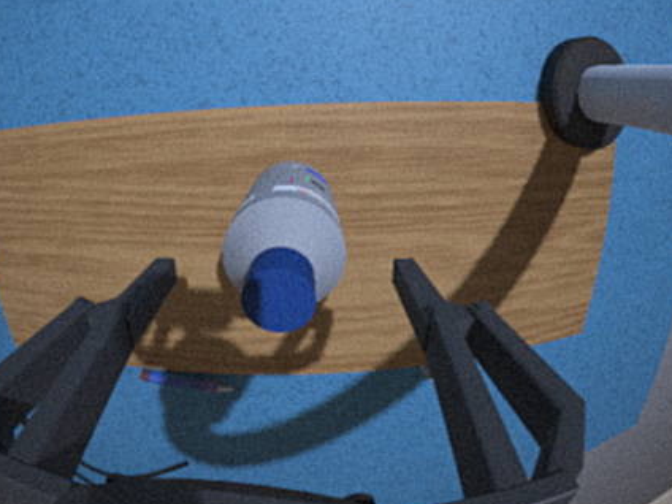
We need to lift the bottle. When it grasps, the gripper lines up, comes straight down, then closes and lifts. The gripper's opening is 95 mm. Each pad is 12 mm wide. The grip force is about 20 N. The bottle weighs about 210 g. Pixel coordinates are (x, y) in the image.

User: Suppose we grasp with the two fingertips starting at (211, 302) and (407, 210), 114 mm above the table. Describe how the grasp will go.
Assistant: It's held firmly, and lifts cleanly.
